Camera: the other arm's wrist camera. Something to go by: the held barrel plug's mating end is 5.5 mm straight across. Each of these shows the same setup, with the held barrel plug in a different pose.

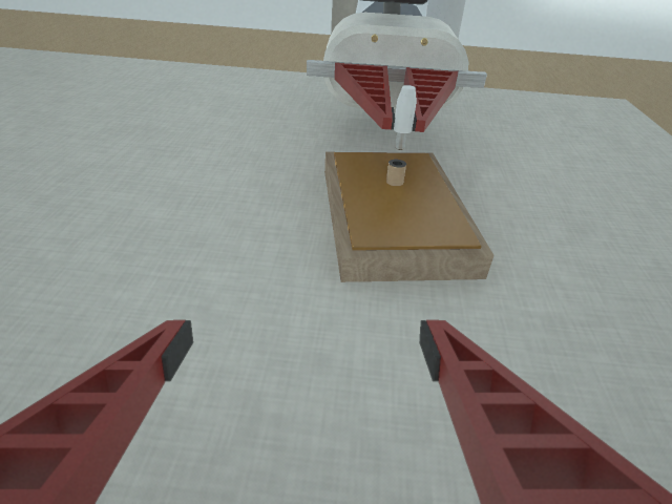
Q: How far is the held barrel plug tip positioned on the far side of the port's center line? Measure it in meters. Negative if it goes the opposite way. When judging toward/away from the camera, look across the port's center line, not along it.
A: 0.0000
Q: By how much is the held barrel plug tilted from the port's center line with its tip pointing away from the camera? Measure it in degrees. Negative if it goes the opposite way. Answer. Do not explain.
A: 0
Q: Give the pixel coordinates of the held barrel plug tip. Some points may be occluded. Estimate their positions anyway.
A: [399, 148]
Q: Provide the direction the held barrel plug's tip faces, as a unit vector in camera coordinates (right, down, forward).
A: [-0.05, 0.79, 0.61]

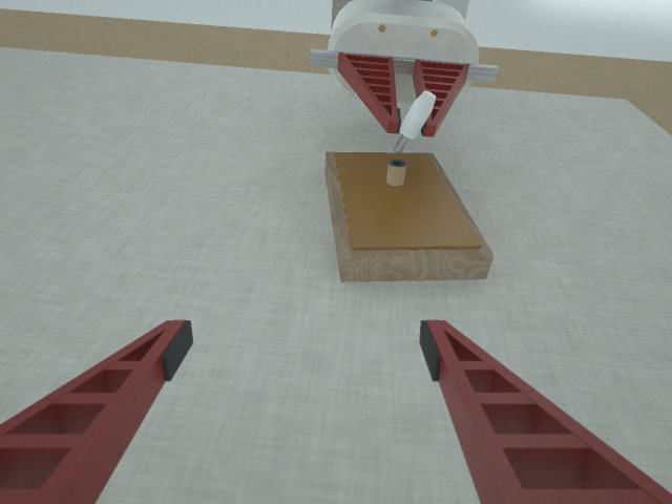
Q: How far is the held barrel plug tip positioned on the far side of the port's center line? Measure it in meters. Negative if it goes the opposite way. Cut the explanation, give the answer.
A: -0.0106
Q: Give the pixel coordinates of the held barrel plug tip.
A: [396, 151]
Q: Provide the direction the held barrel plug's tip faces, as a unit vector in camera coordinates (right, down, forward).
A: [-0.41, 0.70, 0.58]

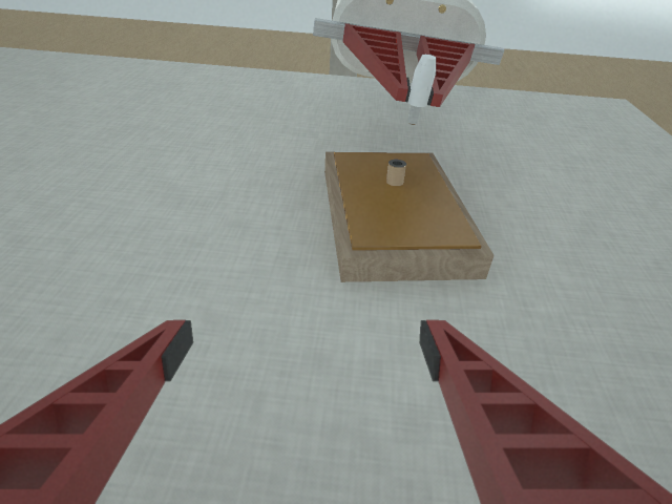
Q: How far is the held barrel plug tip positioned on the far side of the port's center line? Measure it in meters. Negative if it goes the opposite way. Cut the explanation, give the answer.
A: -0.0064
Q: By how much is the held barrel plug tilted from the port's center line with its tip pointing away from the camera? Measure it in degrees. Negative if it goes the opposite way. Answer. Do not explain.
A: 3
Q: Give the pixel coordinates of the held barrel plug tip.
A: [412, 123]
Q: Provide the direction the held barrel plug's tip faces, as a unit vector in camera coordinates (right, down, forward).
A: [-0.13, 0.75, 0.65]

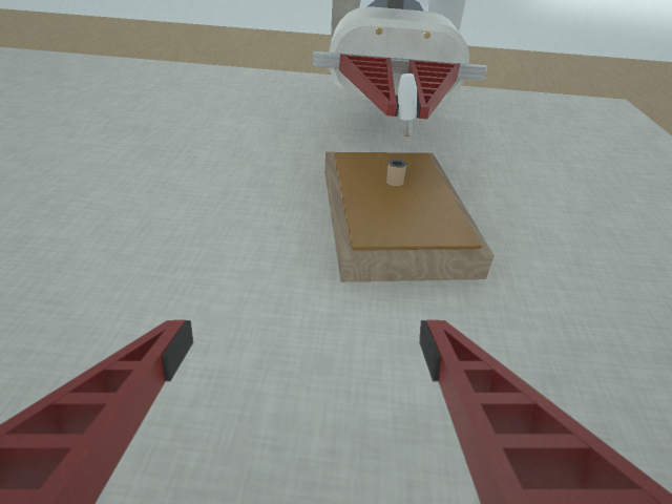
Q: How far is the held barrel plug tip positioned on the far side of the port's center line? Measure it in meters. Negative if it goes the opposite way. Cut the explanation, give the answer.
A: 0.0148
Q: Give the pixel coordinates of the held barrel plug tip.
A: [407, 135]
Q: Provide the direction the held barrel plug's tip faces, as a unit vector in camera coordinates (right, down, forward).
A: [0.10, 0.80, 0.59]

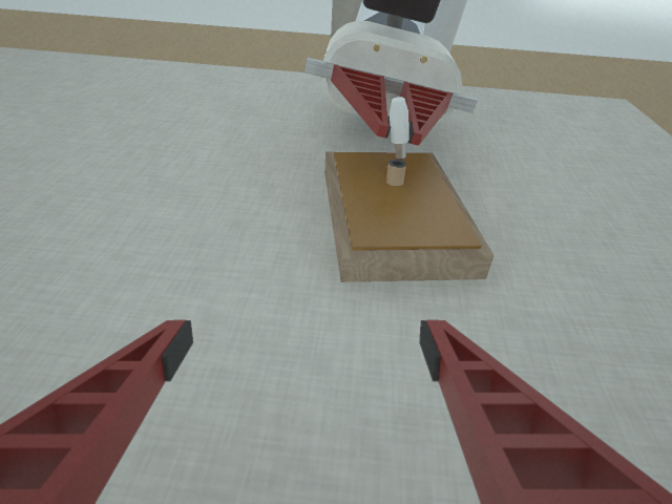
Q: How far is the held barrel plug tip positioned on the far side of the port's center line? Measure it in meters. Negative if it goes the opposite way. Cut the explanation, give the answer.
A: 0.0013
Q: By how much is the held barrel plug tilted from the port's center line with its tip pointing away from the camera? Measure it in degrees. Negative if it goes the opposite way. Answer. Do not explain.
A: 3
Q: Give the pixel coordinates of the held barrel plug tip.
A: [400, 157]
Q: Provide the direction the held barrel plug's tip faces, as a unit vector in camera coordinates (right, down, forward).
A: [0.13, 0.78, 0.62]

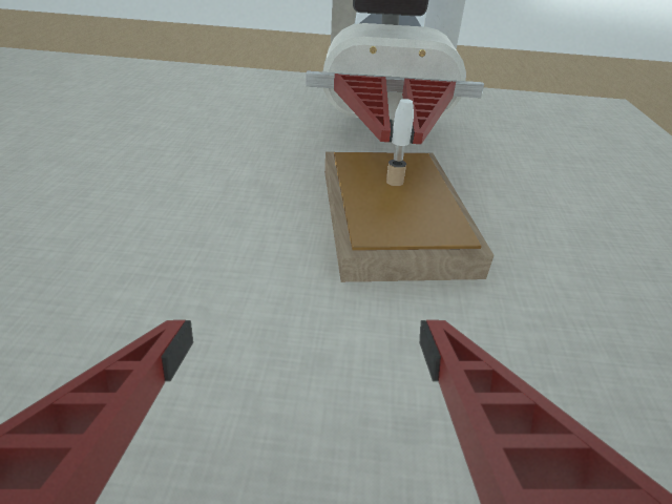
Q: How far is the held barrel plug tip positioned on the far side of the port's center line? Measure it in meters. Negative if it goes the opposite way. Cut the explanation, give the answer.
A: 0.0000
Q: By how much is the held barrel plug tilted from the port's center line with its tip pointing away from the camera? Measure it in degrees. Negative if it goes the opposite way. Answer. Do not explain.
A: 0
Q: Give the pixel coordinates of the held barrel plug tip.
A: [398, 160]
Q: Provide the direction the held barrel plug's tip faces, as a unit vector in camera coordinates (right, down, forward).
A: [-0.05, 0.80, 0.60]
